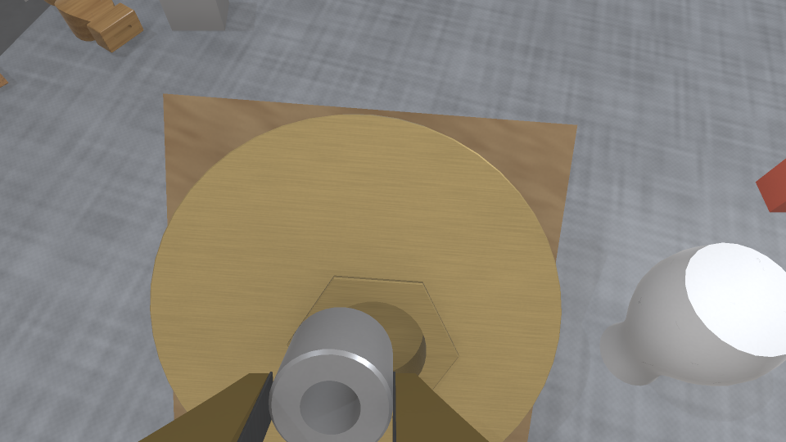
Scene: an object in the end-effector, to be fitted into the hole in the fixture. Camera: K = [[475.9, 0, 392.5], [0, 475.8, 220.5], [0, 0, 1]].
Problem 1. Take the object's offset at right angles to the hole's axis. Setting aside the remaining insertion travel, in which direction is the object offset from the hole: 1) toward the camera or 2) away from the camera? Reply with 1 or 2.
1
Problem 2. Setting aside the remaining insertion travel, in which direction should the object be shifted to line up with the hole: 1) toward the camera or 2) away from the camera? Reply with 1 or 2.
2
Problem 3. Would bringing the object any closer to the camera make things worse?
Yes
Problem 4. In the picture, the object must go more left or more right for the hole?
More right
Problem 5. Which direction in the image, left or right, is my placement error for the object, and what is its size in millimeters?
Left, 9 mm
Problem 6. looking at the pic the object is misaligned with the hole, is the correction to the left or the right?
to the right
